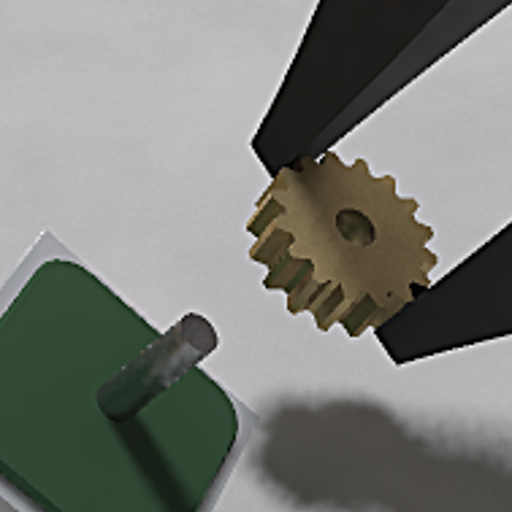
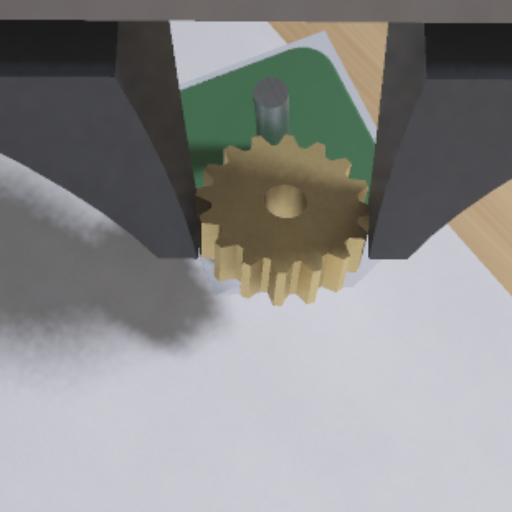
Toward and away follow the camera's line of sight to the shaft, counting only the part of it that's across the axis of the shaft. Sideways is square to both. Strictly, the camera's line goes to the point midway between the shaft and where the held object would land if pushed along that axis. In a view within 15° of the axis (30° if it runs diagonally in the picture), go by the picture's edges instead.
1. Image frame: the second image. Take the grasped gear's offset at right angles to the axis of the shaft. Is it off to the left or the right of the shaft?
right
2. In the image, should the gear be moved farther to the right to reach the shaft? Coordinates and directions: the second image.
No
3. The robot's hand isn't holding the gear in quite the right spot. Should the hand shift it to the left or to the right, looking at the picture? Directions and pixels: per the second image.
It should shift it to the left.
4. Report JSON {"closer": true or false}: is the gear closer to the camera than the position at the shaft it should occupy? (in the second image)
{"closer": true}
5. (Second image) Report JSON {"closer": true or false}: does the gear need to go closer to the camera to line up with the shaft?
{"closer": false}
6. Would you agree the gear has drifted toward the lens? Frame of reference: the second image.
Yes
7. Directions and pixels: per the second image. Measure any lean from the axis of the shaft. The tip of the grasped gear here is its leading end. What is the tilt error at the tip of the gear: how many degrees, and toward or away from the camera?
11° toward the camera
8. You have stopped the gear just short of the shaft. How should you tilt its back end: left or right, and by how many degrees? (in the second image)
Left, 6°
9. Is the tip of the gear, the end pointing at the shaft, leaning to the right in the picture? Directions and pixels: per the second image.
No
